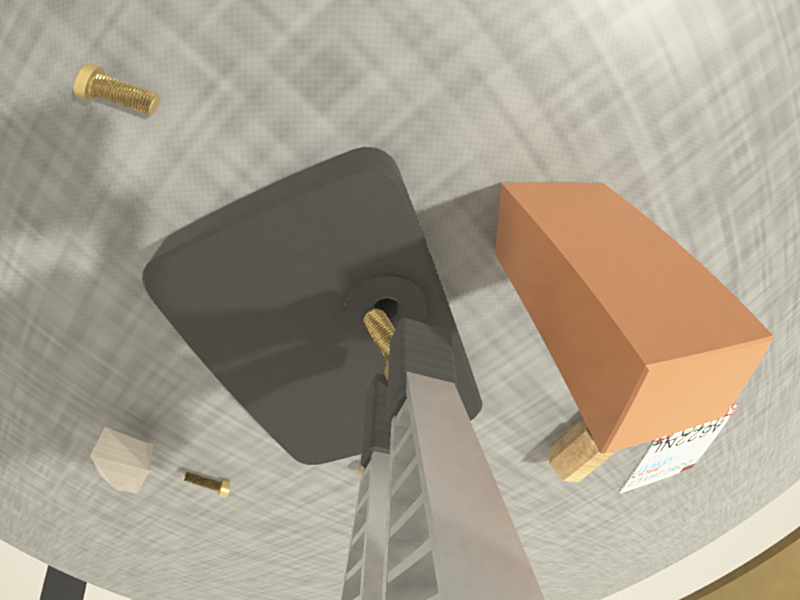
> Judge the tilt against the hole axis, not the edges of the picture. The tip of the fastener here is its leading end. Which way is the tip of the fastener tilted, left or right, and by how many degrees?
Left, 16 degrees

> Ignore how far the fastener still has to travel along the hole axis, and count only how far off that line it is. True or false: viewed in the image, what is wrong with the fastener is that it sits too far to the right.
False

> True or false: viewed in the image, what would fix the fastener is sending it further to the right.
True

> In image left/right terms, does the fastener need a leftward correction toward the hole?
No
